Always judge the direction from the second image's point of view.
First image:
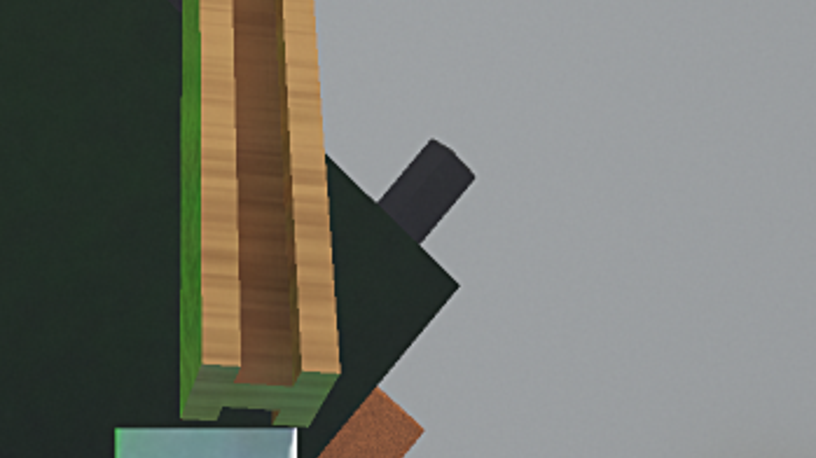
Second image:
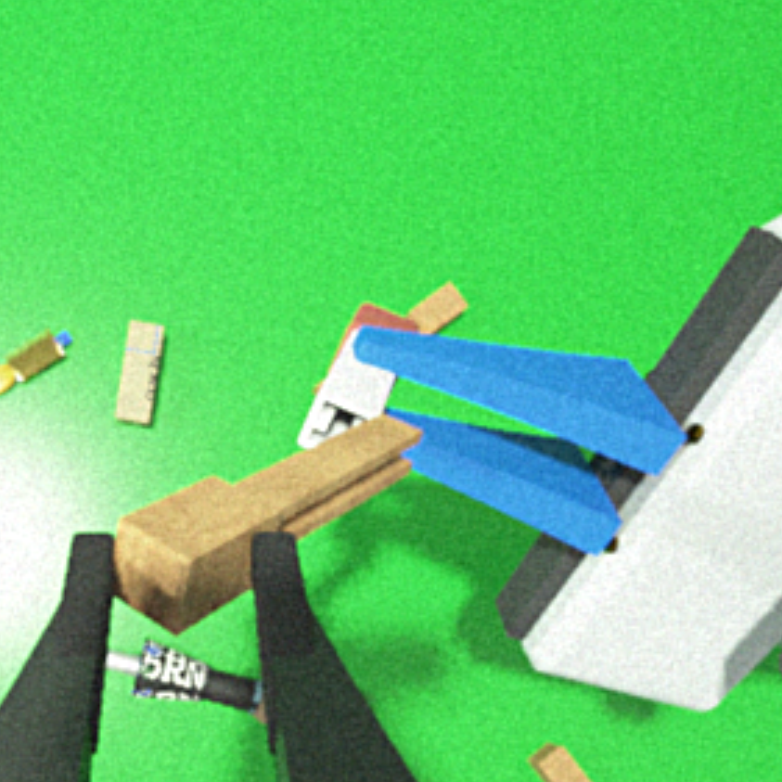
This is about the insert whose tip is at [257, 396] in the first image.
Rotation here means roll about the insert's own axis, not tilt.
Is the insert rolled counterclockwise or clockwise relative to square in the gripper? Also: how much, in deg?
12° clockwise
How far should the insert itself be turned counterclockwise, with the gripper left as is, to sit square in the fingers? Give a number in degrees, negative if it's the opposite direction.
12
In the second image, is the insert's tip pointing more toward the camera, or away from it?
away
